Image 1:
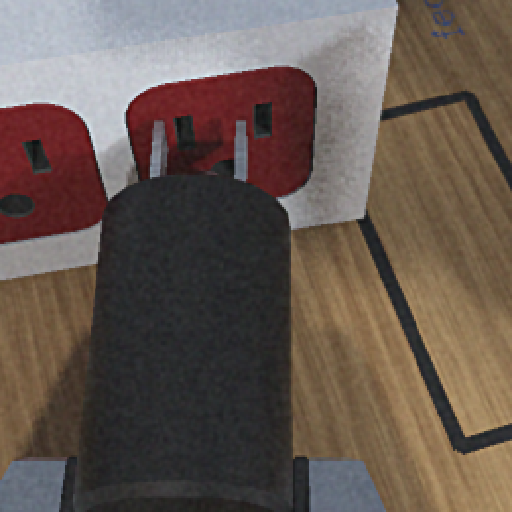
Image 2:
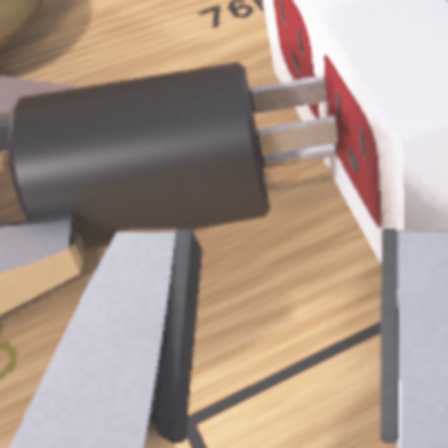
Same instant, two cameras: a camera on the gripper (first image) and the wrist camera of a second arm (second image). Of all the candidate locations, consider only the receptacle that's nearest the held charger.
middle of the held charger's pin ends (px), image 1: (204, 154)
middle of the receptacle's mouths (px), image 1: (225, 148)
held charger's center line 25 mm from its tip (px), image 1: (198, 286)
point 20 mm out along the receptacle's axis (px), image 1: (248, 246)
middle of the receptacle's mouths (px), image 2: (351, 141)
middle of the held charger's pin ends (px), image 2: (333, 126)
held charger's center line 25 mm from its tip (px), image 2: (216, 146)
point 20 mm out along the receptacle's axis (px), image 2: (262, 171)
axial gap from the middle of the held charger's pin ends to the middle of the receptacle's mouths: 2.5 mm
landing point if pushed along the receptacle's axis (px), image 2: (344, 122)
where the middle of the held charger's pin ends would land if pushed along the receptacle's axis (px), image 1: (201, 142)

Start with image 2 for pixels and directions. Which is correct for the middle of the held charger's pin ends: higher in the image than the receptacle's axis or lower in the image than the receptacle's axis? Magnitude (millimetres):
higher, 4.4 mm

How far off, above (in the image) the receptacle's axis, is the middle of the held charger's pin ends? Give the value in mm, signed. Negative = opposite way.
+4.4

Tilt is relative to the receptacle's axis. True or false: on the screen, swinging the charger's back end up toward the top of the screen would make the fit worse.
True

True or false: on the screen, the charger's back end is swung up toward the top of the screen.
True

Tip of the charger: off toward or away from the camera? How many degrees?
Toward, 8°

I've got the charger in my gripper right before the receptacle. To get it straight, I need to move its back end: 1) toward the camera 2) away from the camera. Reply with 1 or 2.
1

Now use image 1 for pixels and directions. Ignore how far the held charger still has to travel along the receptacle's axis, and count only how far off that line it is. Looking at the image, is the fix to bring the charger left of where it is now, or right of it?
The fix is to bring it right.

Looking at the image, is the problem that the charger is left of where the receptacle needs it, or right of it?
It's left of it.

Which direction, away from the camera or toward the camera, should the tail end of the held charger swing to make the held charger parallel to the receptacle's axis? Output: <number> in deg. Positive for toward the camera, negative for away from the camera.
-1
